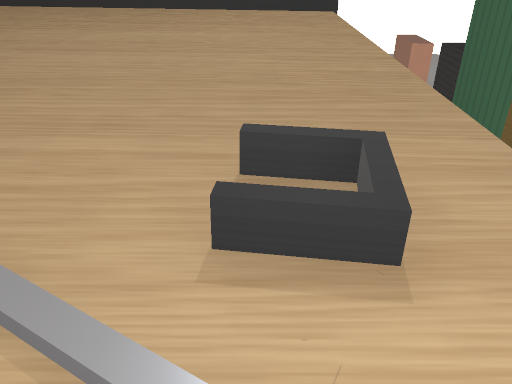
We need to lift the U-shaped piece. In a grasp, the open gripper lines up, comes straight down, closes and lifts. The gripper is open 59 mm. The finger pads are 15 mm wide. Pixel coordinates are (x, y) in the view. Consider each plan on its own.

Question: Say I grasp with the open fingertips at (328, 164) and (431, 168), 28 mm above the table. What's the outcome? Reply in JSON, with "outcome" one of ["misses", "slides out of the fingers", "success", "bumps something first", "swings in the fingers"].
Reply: {"outcome": "success"}

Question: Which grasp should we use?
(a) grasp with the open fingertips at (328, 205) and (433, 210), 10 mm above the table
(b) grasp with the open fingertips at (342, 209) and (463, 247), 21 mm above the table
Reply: (a)

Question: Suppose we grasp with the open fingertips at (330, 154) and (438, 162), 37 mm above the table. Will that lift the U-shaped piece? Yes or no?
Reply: No
